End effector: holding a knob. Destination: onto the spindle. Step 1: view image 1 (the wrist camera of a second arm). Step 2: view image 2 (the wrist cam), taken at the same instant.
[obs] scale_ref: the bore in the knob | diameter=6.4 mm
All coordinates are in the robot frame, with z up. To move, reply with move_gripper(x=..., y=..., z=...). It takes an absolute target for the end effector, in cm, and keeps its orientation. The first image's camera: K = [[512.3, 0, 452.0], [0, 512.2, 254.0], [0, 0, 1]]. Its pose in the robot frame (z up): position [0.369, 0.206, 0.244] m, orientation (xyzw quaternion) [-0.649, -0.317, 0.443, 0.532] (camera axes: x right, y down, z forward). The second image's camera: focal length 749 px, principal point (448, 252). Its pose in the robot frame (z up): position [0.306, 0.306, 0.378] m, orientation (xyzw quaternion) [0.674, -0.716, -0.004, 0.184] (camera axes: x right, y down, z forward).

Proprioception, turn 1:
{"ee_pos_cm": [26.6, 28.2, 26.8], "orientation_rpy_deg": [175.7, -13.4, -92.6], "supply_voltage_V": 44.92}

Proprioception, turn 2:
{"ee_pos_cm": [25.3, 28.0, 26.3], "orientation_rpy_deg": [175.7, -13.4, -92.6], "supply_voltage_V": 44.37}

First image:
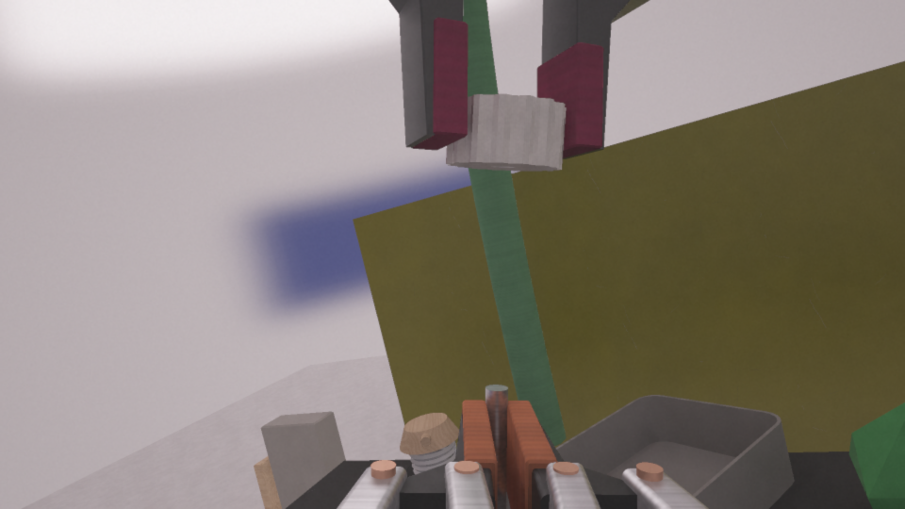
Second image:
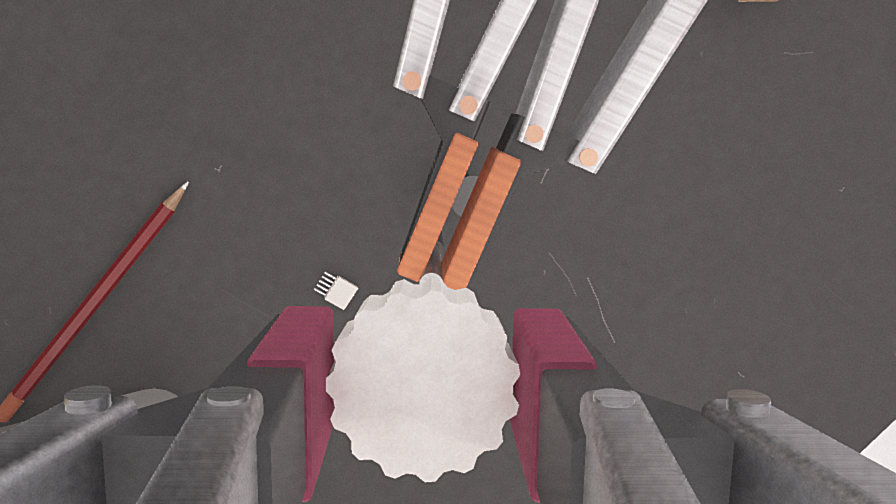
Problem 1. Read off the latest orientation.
[175.7, -13.4, -92.6]
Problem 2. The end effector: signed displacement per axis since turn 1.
[-1.3, -0.2, -0.5]
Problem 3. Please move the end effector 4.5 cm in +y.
move_gripper(x=25.3, y=32.5, z=26.3)
